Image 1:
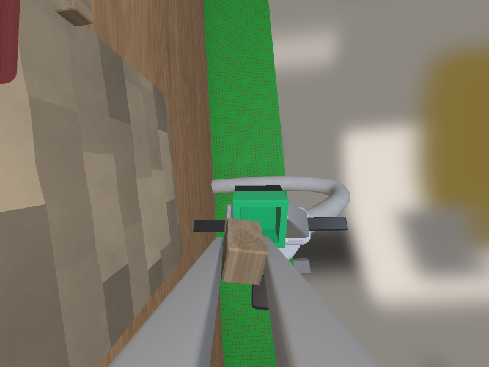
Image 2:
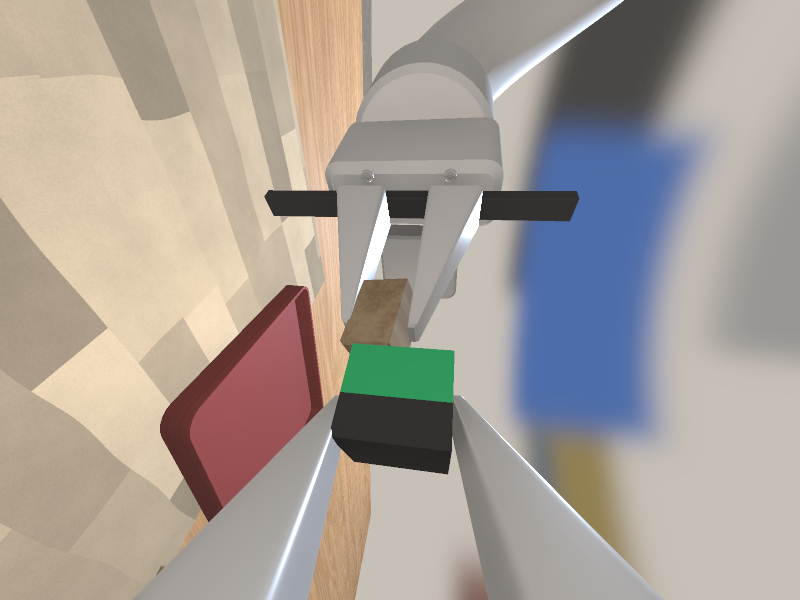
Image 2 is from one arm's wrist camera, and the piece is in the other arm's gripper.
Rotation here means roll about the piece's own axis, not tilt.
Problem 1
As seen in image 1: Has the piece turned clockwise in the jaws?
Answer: Yes

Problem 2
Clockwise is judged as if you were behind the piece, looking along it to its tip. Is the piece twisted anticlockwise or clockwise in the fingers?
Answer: Clockwise

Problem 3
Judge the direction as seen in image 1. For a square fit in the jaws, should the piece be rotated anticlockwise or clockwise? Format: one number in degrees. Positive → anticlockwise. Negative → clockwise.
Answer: 11
